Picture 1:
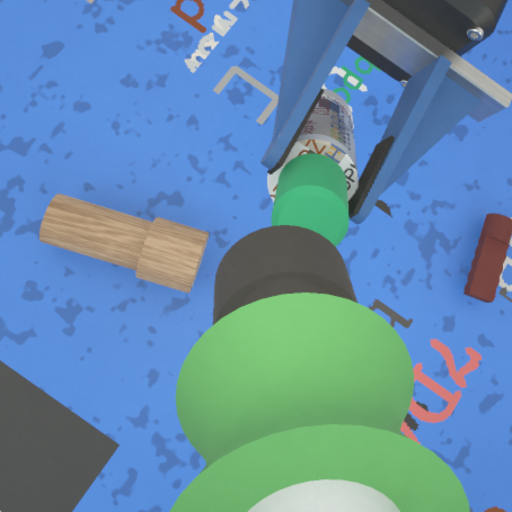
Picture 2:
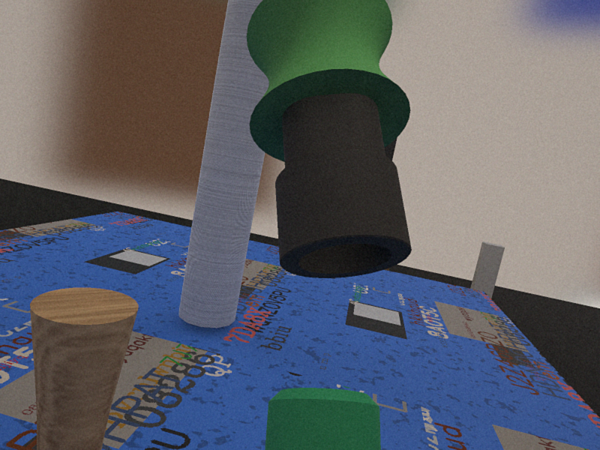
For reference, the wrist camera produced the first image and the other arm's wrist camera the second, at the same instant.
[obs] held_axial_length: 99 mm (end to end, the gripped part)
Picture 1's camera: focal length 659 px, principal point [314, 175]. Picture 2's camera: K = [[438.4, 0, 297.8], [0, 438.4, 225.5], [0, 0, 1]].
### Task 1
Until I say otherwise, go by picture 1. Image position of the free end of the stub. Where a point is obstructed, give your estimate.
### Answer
[309, 224]
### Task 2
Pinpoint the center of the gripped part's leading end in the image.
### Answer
[281, 284]
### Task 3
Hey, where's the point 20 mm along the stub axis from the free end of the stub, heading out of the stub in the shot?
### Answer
[307, 262]
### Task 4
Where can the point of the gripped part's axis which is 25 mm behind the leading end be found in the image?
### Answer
[291, 354]
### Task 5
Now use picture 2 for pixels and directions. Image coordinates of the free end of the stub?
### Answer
[323, 393]
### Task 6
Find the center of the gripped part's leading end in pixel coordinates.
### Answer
[345, 260]
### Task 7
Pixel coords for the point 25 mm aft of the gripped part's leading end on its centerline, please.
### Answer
[333, 163]
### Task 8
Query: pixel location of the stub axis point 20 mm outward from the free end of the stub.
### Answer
[326, 292]
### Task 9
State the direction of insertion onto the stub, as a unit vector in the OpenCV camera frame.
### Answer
[-0.05, 0.89, -0.45]
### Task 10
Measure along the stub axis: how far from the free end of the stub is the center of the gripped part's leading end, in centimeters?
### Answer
2.88 cm
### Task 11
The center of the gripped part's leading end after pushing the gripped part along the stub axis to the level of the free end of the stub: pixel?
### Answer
[344, 396]
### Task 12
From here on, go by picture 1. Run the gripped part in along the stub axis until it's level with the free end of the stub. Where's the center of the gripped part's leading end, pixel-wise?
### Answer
[289, 225]
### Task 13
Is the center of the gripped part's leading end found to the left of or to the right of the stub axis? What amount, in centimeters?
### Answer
0.53 cm left
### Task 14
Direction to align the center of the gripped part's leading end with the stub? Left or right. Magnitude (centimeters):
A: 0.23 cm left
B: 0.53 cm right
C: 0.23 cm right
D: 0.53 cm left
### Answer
B
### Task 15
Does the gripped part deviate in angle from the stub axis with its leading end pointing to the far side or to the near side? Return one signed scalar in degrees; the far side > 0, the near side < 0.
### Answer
1
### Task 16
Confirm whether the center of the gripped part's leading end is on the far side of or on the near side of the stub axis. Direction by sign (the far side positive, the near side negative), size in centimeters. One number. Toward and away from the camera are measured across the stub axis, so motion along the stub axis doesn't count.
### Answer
0.10
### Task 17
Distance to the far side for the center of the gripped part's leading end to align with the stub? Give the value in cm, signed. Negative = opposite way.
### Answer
-0.10
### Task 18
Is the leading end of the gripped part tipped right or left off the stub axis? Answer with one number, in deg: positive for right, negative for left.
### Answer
-8
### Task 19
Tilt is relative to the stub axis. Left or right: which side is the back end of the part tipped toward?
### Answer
Right
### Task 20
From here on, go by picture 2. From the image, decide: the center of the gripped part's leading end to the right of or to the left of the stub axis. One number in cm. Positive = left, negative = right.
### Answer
-0.40
